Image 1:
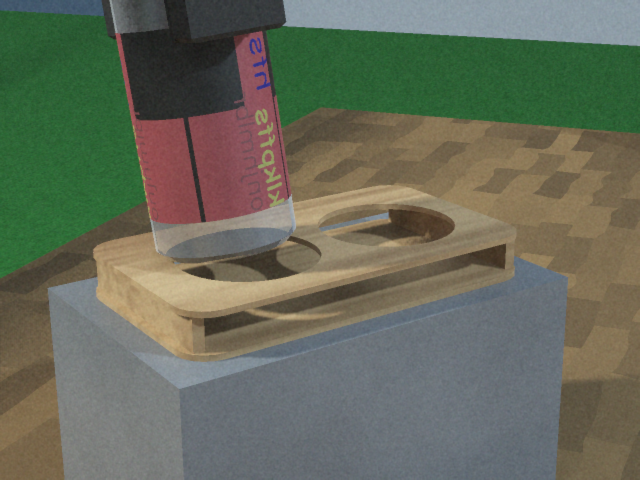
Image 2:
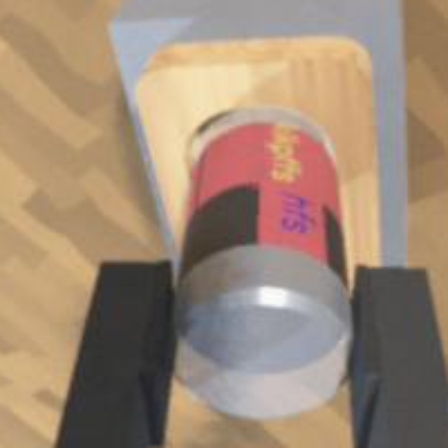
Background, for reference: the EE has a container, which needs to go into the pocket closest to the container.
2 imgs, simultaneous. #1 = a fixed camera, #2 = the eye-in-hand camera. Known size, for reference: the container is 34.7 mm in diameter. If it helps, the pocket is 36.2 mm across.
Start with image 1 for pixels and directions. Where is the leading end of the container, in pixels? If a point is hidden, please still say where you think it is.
[227, 244]
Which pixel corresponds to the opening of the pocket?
[247, 255]
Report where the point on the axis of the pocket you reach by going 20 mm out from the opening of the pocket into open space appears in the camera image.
[245, 177]
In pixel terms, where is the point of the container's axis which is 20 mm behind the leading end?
[213, 165]
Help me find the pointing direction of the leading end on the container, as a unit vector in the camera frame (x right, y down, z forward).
[0.14, 0.96, 0.25]
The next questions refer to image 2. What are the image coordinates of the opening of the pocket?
[254, 167]
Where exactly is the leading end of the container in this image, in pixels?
[265, 161]
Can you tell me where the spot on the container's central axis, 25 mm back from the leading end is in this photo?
[264, 222]
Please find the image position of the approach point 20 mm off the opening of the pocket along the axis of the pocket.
[241, 218]
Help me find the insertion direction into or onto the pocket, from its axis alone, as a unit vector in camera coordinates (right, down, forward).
[0.19, -0.70, 0.69]
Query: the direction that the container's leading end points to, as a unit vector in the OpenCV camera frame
[0.06, -0.65, 0.76]
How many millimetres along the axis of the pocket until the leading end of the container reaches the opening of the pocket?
2.5 mm
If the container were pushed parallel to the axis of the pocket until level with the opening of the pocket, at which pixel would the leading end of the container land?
[266, 155]
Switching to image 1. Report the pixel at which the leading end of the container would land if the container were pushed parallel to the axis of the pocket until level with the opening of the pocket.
[227, 254]
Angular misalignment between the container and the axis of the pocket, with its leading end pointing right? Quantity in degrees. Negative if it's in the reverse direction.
+7
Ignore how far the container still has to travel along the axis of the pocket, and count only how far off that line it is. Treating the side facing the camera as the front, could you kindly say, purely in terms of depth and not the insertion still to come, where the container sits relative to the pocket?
Behind it
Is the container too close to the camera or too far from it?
Too far
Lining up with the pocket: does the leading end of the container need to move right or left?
Right
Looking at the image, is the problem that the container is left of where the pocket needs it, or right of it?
It's left of it.
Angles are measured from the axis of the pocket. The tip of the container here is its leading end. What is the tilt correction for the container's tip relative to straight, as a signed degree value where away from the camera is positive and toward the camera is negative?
+5°
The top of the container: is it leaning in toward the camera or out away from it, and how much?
Out away from the camera, 5 degrees
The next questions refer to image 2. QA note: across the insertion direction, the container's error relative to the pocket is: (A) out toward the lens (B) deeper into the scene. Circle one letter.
A
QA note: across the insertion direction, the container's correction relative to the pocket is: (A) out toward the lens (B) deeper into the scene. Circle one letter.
B
